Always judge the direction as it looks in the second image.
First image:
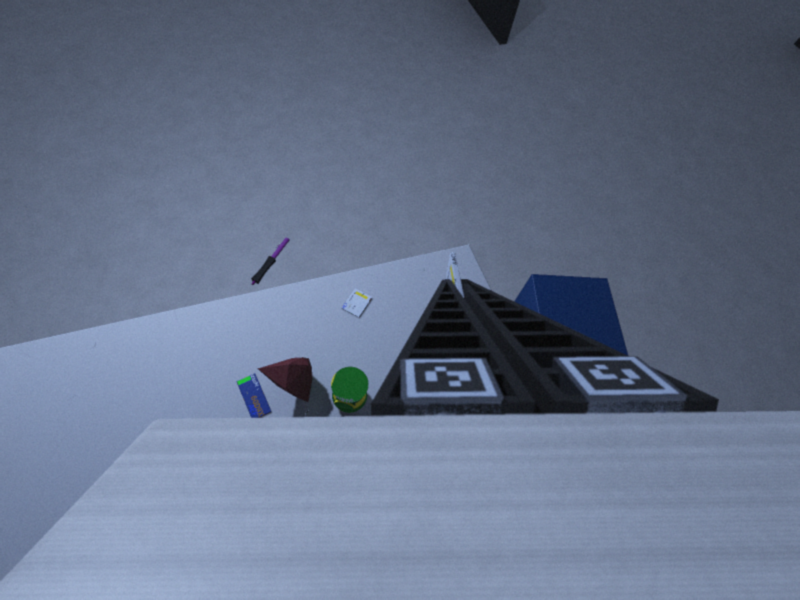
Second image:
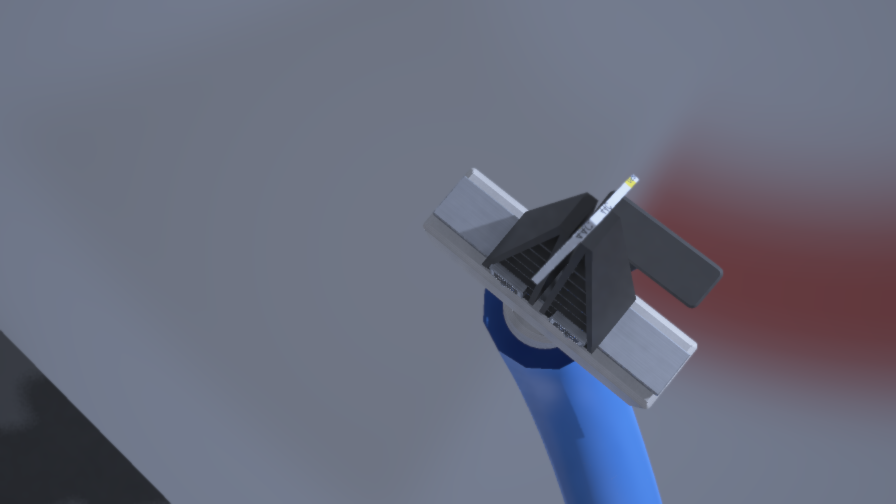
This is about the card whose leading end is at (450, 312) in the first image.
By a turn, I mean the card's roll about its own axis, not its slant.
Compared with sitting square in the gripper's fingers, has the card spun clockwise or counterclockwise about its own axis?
Clockwise
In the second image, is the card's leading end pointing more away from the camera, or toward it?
Toward
